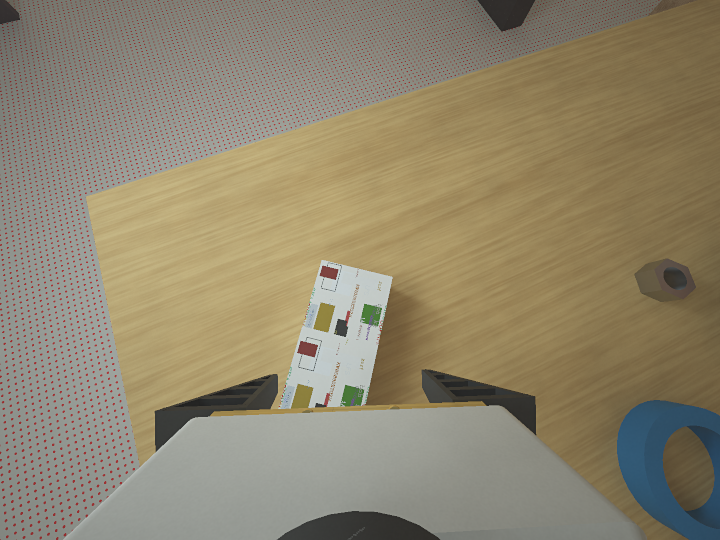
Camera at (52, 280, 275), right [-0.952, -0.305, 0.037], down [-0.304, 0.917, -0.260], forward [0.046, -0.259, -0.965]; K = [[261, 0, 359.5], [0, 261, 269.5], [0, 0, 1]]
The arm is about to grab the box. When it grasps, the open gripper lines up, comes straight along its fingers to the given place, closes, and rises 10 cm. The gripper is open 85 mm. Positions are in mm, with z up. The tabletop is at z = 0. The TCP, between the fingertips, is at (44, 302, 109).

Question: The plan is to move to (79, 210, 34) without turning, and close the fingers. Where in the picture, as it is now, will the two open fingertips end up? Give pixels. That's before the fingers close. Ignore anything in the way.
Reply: (301, 261) and (389, 259)

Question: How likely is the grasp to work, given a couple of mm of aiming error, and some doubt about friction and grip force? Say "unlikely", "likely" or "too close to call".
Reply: unlikely

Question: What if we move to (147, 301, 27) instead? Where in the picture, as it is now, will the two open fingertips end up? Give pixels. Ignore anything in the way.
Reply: (196, 331) and (290, 329)

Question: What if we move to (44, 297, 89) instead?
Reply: (288, 371) and (415, 367)
